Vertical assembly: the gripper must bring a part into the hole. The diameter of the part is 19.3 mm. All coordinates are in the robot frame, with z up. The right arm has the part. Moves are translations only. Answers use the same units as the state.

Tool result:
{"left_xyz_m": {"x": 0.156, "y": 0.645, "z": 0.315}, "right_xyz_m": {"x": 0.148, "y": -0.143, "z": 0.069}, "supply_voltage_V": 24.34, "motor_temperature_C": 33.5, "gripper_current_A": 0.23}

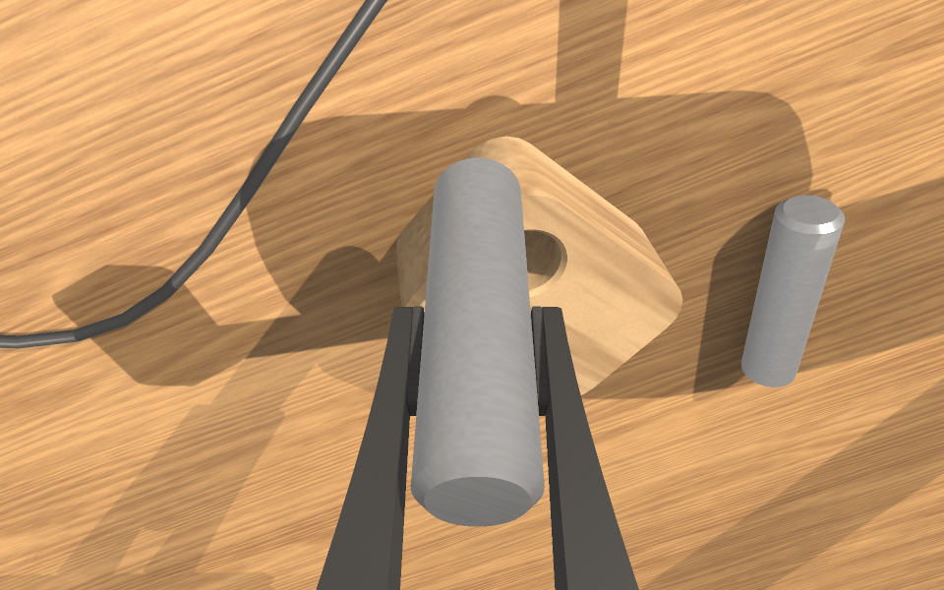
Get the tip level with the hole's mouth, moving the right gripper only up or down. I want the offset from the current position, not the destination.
{"x": 0.000, "y": 0.000, "z": -0.002}
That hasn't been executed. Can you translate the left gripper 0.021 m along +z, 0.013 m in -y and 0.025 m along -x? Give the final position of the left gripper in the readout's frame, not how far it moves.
{"x": 0.131, "y": 0.632, "z": 0.336}
